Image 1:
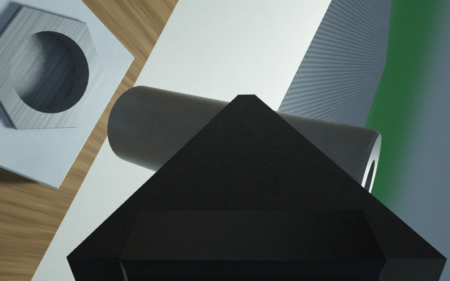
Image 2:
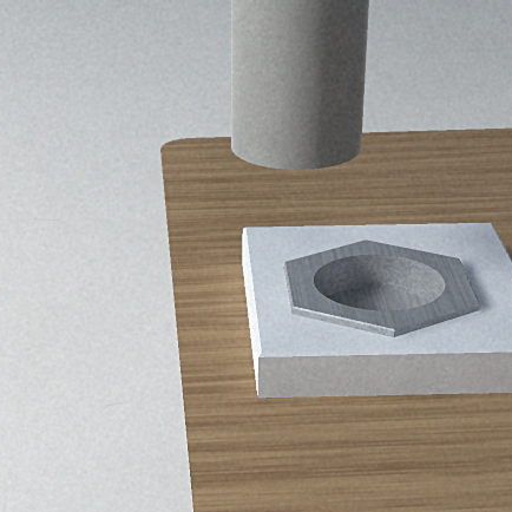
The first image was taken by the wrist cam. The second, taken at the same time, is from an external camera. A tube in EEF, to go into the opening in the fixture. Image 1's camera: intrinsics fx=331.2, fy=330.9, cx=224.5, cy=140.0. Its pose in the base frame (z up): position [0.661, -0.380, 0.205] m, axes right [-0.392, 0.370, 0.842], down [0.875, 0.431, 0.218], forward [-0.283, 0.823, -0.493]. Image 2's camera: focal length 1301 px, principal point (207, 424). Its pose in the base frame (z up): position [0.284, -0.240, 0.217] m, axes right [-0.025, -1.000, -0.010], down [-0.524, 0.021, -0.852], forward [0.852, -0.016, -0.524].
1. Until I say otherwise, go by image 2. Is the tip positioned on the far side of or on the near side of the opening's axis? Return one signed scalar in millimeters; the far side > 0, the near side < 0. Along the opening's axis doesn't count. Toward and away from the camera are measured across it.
2.1

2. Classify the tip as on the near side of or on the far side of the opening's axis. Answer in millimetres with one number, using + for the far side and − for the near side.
2.1

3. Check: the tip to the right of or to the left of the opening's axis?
Left

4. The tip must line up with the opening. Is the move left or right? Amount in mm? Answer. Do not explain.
24.8 mm right
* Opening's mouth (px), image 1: (53, 73)
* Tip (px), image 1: (139, 124)
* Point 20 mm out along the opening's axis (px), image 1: (80, 78)
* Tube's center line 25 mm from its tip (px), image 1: (181, 135)
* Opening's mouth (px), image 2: (379, 281)
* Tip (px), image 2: (296, 146)
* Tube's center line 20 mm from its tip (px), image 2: (298, 74)
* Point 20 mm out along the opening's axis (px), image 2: (383, 216)
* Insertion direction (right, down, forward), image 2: [0.01, 0.85, 0.52]
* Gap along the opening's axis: 38.7 mm
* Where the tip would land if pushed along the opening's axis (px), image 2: (292, 275)
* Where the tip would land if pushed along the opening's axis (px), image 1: (85, 109)
